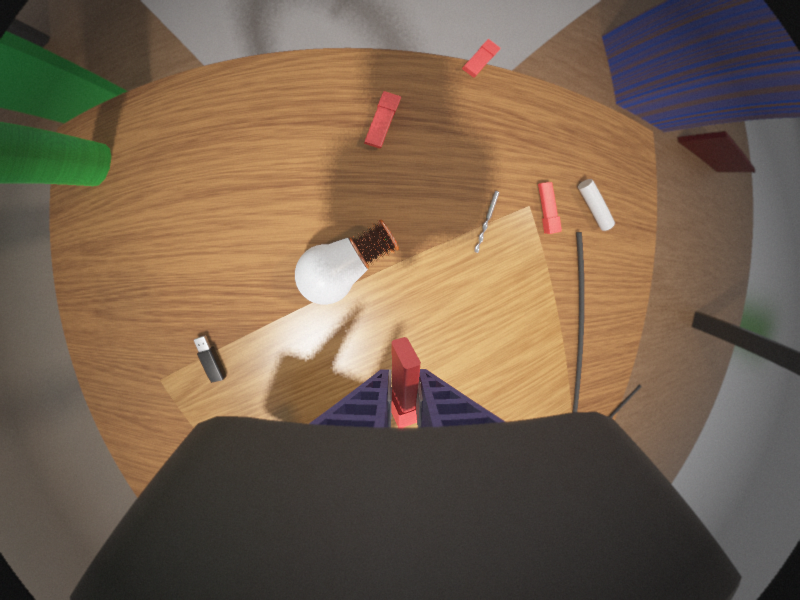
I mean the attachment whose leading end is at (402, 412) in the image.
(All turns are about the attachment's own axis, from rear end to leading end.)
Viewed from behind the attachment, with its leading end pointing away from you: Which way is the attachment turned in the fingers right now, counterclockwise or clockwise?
counterclockwise

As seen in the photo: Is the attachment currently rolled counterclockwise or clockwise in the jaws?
counterclockwise

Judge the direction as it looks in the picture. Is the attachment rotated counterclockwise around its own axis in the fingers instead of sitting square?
yes

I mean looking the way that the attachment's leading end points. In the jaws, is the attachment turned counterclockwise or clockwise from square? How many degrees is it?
21° counterclockwise
